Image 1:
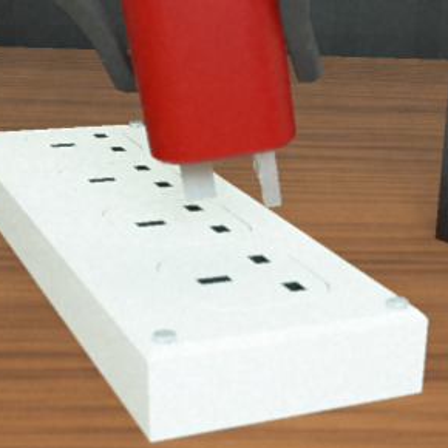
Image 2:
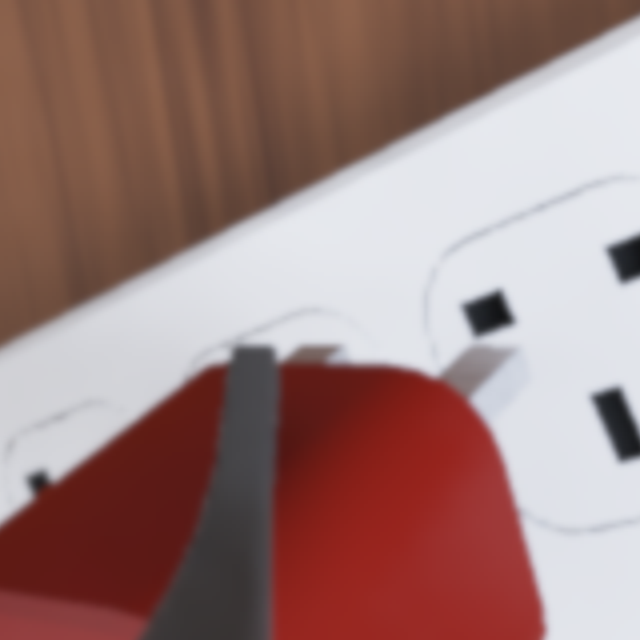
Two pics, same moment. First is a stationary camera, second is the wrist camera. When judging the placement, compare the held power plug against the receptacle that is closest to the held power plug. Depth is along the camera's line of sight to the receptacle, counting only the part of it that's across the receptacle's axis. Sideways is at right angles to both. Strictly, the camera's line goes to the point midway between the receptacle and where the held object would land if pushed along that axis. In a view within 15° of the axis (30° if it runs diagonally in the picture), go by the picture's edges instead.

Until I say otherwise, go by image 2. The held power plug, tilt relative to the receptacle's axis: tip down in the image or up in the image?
Up
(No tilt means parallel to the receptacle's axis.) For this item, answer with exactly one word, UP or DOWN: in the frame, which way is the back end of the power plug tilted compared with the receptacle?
DOWN
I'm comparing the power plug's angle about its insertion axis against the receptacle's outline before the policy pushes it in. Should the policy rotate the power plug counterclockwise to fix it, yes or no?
Yes.
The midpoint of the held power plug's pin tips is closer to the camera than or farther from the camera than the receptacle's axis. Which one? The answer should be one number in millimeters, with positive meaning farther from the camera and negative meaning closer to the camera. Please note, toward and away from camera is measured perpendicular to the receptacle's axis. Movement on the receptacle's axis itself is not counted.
8.7
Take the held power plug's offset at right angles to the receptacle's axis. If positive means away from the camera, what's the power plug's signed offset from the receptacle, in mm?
+8.7 mm
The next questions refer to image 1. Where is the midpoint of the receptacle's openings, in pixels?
[241, 276]
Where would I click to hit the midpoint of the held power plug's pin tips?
[230, 193]
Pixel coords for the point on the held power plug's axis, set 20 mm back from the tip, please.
[218, 116]
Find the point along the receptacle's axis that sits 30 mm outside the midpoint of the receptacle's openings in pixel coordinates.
[243, 160]
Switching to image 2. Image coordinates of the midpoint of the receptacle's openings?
[593, 363]
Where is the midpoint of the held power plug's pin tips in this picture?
[435, 437]
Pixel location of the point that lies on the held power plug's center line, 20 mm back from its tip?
[334, 538]
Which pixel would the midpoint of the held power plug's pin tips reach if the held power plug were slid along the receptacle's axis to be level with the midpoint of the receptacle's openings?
[532, 380]
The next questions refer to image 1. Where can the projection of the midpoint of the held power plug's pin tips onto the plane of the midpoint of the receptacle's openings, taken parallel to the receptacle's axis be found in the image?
[230, 265]
